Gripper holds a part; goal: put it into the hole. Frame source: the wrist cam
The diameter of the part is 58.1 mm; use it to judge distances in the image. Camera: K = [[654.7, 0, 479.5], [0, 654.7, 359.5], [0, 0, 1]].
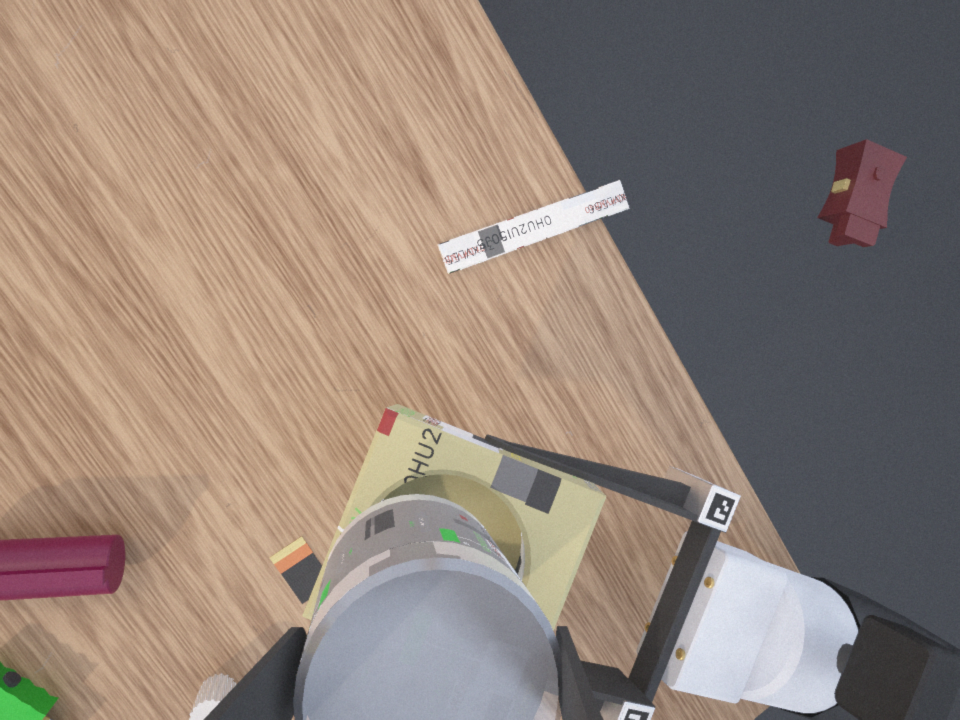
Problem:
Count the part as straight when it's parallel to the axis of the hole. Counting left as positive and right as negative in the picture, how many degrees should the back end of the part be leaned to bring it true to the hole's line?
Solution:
9°
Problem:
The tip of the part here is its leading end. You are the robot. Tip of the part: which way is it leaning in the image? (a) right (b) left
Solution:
b
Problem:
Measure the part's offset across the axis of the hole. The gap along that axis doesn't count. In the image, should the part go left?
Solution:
No
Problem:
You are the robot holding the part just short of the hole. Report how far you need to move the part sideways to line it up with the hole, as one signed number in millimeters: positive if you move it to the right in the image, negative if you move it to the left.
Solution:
+6.8 mm
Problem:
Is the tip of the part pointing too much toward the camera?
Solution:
No
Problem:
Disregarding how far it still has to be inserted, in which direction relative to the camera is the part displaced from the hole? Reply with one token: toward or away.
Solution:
away
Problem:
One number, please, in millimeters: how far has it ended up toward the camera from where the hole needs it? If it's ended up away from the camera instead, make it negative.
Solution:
-5.1 mm
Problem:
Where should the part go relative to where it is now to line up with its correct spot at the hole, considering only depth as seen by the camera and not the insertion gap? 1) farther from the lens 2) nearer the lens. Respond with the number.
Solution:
2
